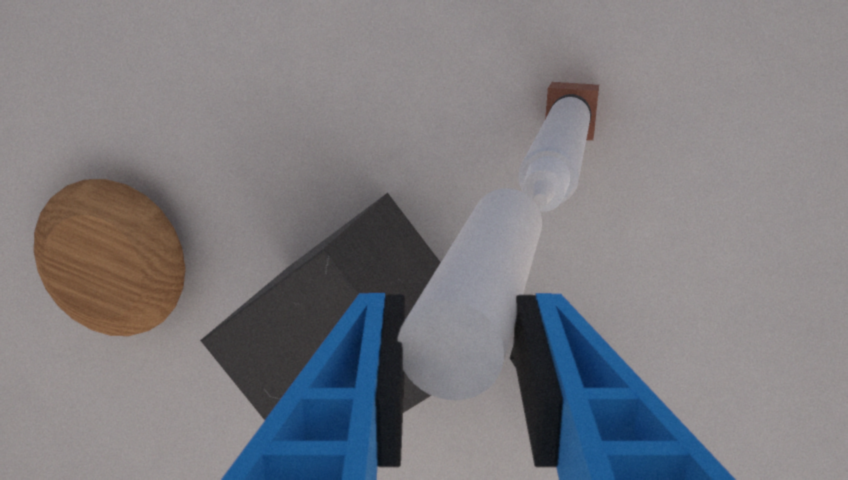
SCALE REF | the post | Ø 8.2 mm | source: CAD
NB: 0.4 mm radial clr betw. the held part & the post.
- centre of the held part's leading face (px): [507, 221]
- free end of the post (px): [539, 201]
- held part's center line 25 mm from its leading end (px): [485, 269]
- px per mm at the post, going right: 6.0
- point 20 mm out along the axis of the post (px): [528, 234]
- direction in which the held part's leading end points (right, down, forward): [0.21, -0.29, 0.93]
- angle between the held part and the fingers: 14 deg
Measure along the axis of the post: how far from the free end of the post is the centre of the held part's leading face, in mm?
Hard to tell when looking along the axis: about 0 to 6 mm. A side view would help.
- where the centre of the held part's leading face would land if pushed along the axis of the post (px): [508, 218]
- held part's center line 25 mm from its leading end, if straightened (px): [485, 268]
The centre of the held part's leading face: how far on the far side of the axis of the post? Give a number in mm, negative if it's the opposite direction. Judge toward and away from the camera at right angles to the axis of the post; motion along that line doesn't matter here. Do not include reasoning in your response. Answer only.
+4.8
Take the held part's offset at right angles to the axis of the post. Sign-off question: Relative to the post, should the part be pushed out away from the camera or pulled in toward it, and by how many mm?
In toward the camera, 4.8 mm
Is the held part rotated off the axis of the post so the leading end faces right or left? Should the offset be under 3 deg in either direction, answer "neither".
neither
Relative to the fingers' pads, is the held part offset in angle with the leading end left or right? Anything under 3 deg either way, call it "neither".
right
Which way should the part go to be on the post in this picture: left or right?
right
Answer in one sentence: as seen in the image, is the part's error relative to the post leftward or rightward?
Its error is leftward.
